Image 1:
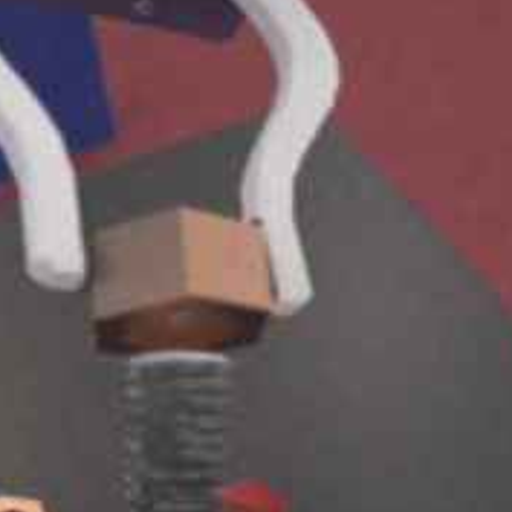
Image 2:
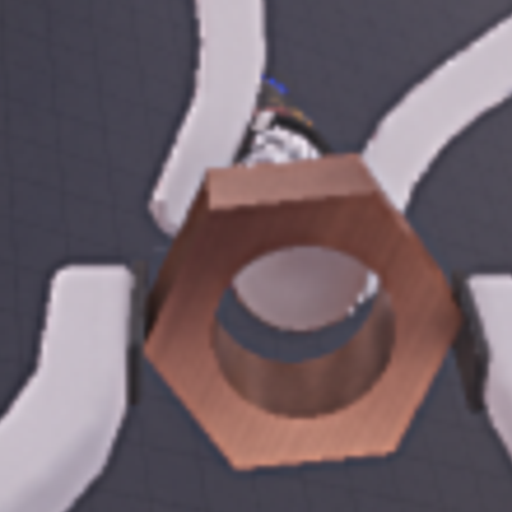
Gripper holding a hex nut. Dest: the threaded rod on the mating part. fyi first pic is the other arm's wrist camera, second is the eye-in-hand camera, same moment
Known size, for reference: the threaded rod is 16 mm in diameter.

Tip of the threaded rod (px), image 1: (179, 361)
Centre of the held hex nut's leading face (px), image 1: (180, 332)
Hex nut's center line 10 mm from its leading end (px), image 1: (175, 271)
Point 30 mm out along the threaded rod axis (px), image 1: (176, 172)
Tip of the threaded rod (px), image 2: (301, 261)
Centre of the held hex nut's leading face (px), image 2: (293, 284)
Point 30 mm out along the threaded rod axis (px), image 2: (328, 329)
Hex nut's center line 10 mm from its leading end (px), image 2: (301, 320)
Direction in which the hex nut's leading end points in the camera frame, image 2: [-0.01, -0.31, 0.95]
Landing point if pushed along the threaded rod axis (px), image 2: (290, 274)
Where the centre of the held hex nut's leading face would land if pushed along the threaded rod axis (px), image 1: (180, 363)
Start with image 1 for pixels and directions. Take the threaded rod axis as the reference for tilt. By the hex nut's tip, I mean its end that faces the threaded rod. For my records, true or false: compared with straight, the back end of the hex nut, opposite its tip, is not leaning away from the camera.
False
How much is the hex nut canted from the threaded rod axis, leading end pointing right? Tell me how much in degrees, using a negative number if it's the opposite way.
4
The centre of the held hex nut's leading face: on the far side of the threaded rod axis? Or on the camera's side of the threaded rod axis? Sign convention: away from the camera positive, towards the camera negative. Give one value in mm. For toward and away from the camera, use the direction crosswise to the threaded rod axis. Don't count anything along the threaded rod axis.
2
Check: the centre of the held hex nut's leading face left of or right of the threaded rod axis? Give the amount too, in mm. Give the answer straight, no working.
0 mm
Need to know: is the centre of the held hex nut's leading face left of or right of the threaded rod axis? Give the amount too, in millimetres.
0 mm
